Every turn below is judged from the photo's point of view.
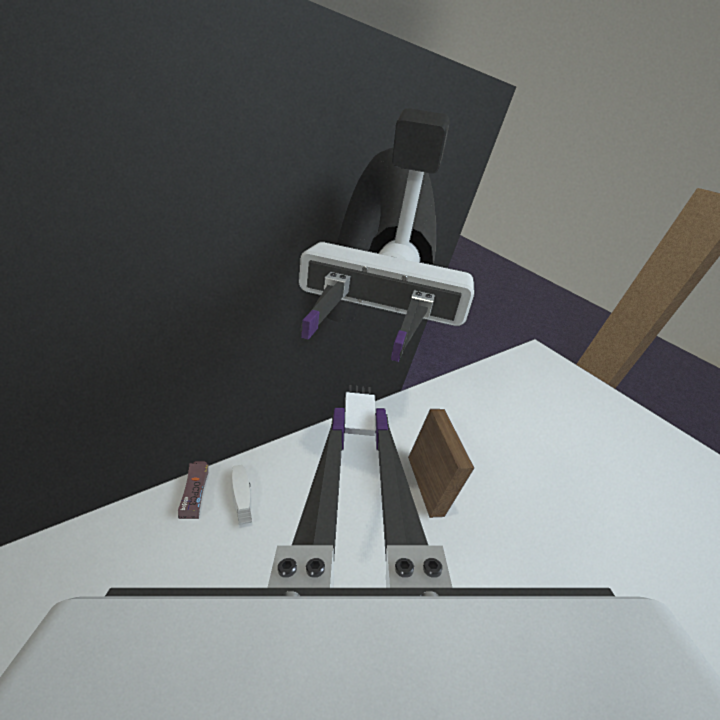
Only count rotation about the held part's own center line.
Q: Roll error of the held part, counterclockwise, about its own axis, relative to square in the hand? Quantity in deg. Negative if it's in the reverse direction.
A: -7.8
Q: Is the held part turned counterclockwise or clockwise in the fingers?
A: clockwise
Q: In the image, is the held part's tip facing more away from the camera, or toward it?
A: away
